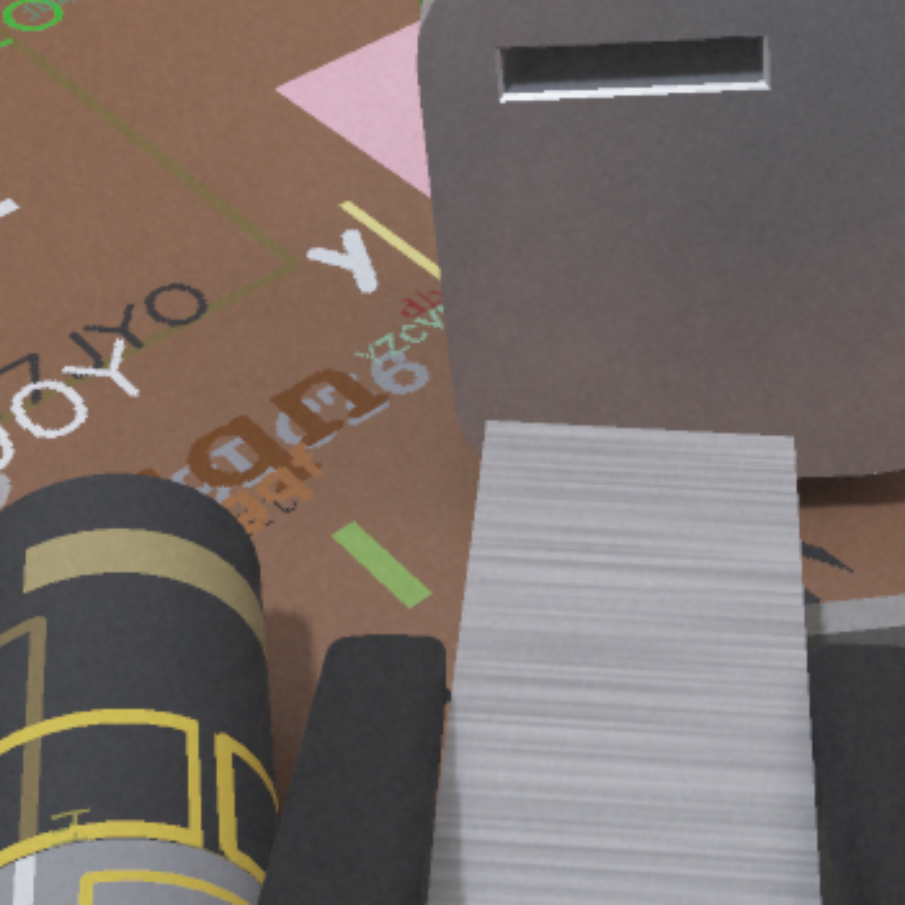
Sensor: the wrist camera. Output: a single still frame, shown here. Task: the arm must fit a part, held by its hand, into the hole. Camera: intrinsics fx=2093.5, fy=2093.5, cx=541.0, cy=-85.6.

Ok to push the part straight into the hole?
No. Tilt the part's rear end 3 deg right, pivoting on its tip. Roll it 4 deg counterclockwise, as seen from its rear end. Then guide it straight in.
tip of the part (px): x=639, y=440
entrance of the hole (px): x=632, y=68
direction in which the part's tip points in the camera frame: [0.07, -0.48, 0.88]
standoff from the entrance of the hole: 44.5 mm
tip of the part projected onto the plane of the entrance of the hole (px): x=625, y=73
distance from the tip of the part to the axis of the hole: 0.8 mm
